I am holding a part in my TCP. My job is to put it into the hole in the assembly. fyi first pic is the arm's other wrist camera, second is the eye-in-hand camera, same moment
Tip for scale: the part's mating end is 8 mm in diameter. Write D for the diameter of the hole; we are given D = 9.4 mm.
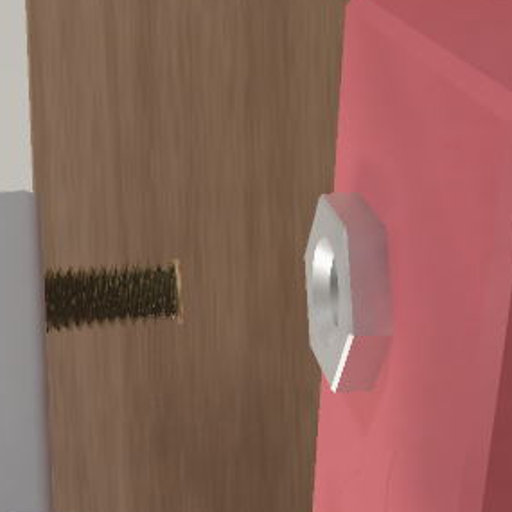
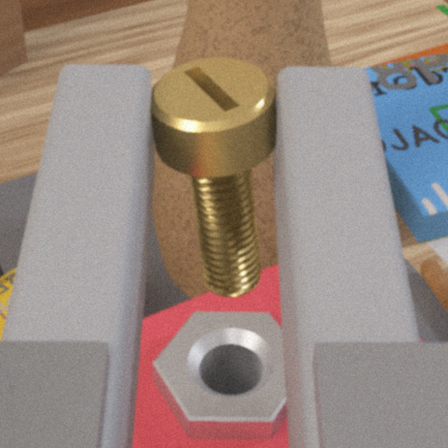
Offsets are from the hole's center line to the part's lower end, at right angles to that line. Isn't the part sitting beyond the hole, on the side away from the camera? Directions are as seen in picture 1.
Yes
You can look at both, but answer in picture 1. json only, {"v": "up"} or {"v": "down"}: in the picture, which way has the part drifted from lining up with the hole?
{"v": "up"}
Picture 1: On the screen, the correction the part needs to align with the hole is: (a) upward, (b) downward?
(b) downward
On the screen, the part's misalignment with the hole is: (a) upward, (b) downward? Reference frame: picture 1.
(a) upward
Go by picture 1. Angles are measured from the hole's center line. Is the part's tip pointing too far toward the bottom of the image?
No
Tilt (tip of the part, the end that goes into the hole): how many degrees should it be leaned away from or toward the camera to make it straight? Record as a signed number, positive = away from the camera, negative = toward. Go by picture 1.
5°
